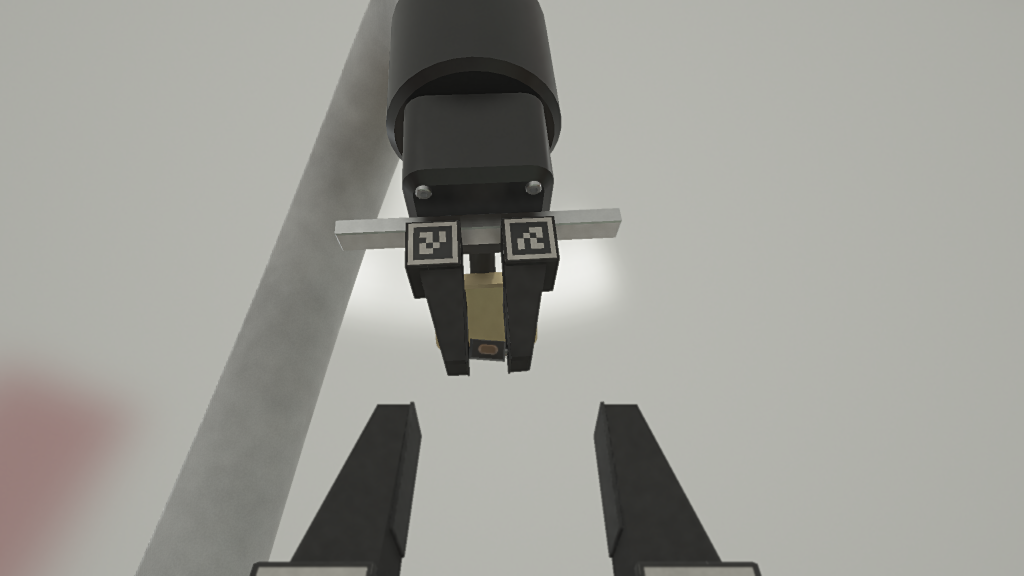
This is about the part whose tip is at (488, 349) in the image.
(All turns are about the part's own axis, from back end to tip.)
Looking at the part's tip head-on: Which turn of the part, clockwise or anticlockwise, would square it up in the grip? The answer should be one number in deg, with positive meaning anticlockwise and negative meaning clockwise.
+7.9
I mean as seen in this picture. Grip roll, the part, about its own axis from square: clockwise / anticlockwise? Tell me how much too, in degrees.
clockwise, 7.9 deg
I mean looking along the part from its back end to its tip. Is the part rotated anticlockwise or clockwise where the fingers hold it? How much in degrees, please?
anticlockwise, 7.9 deg
